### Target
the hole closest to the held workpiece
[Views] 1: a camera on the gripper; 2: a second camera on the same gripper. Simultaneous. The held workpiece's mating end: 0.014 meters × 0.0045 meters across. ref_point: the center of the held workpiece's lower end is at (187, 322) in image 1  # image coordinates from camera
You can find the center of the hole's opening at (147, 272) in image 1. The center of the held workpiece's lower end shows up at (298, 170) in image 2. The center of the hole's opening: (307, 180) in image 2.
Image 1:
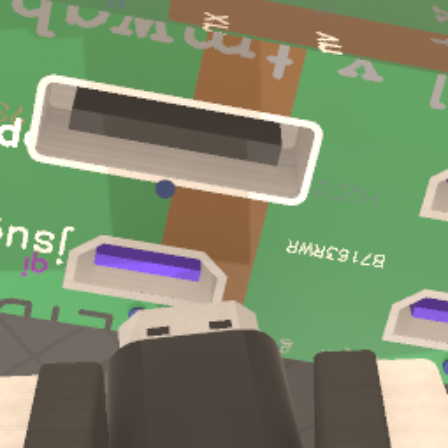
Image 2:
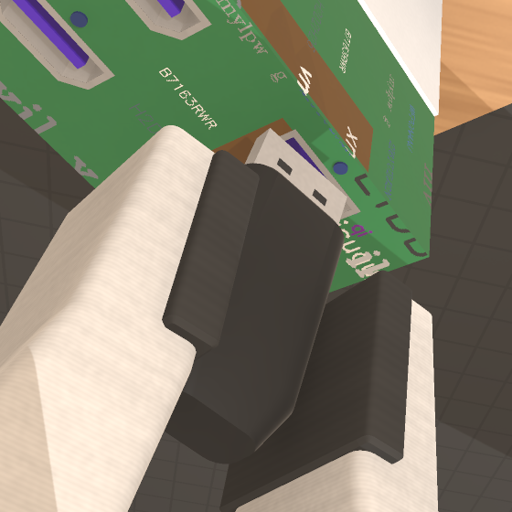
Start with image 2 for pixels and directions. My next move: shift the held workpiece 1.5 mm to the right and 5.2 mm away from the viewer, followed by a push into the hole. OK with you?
Not yet. Tilt the held workpiece's rear end 6° to the right, pivoting on its leading end. Turn it 14° clockwise, as seen from its rear end. Then make that move, and push it straight in.
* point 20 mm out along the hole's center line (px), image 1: (134, 401)
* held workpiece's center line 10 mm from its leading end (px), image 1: (195, 383)
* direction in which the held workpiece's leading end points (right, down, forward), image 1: [-0.14, -0.31, 0.94]
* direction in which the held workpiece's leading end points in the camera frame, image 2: [0.16, -0.66, 0.73]
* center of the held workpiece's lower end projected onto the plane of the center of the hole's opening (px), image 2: (302, 150)
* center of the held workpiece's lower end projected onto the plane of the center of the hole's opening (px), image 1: (188, 298)

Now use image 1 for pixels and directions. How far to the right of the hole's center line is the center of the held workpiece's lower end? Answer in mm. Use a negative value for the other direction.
4.5

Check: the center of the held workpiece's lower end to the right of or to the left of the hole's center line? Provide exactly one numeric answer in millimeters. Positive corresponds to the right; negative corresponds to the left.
4.5
